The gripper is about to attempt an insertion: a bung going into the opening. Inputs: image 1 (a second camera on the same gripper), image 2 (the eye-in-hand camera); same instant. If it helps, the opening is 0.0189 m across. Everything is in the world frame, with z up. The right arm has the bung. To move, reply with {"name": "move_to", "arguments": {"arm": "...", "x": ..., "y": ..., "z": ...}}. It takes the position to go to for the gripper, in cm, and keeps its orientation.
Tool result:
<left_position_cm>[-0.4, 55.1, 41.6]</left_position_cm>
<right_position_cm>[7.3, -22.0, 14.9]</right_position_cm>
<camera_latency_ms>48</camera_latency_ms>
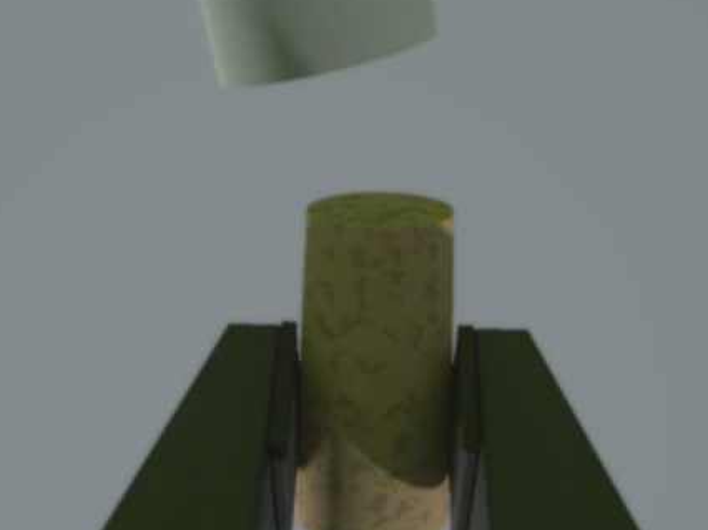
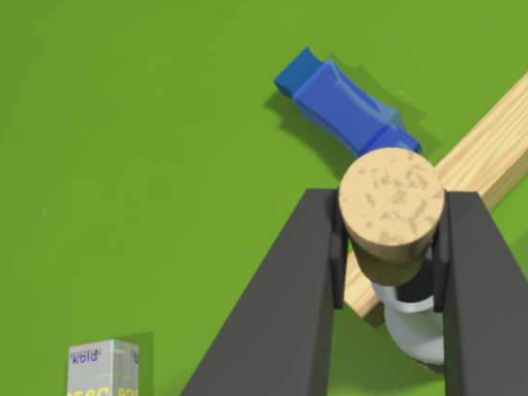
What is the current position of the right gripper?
[7.3, -22.0, 14.9]
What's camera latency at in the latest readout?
48 ms
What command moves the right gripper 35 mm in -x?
{"name": "move_to", "arguments": {"arm": "right", "x": 3.8, "y": -22.0, "z": 14.9}}
